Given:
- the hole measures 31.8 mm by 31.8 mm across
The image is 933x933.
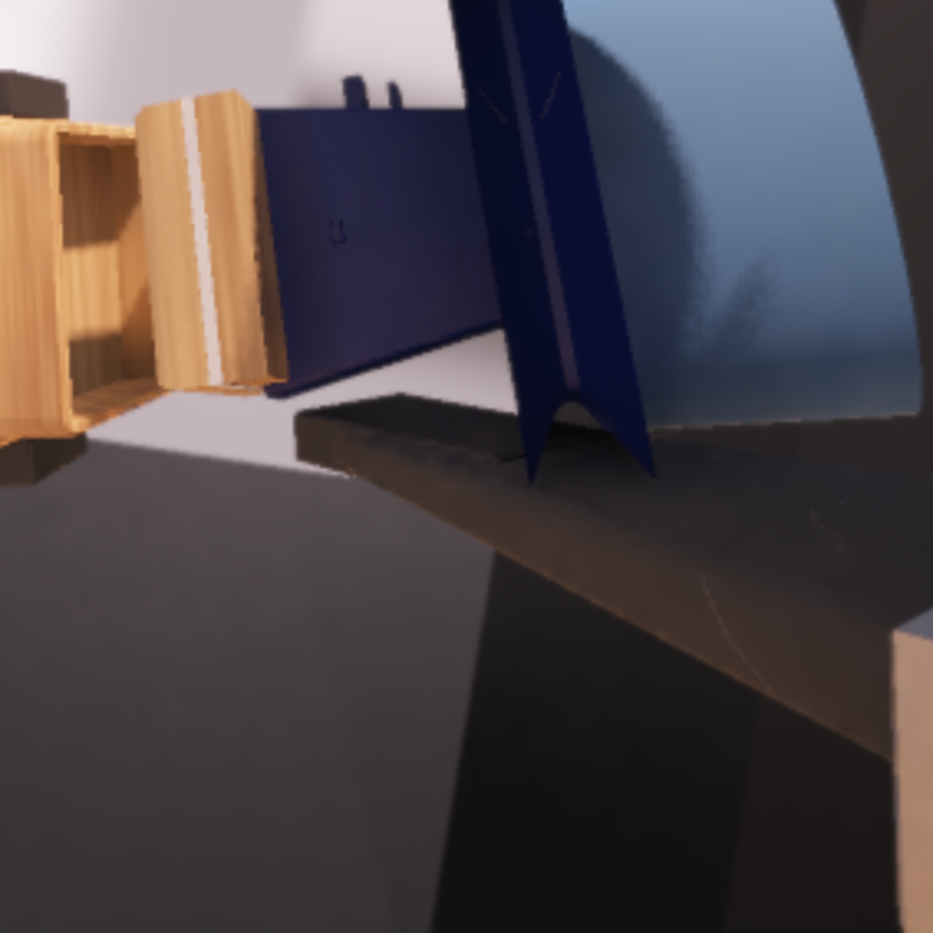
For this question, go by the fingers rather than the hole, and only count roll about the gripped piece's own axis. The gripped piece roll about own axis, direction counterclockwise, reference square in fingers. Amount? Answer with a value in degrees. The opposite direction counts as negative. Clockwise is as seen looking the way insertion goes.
-12
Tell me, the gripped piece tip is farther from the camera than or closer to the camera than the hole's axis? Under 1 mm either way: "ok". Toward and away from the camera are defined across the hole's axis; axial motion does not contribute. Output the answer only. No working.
ok
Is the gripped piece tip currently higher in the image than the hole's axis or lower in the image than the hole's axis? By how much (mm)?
0.0 mm
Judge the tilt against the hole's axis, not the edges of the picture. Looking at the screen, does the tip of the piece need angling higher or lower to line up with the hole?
Higher
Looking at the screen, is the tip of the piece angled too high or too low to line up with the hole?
Too low
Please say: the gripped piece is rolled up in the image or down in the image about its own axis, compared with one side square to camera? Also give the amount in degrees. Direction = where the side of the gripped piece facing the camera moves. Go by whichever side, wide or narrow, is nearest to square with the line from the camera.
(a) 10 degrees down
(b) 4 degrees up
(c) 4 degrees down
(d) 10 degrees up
d
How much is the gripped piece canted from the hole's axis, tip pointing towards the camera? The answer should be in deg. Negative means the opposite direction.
+6
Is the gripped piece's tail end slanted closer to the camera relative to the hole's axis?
no
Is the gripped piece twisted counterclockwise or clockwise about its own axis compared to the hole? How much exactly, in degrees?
clockwise, 11 degrees
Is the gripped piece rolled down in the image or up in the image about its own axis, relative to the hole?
up
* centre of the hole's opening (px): (127, 267)
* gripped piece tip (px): (186, 264)
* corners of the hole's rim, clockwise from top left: (56, 131), (170, 141), (184, 377), (72, 425)
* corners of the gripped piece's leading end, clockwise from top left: (134, 117), (208, 171), (231, 392), (158, 384)
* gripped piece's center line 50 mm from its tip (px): (614, 196)
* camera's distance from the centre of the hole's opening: 14.2 cm
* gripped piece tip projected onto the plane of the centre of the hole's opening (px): (127, 267)
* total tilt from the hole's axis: 8 degrees
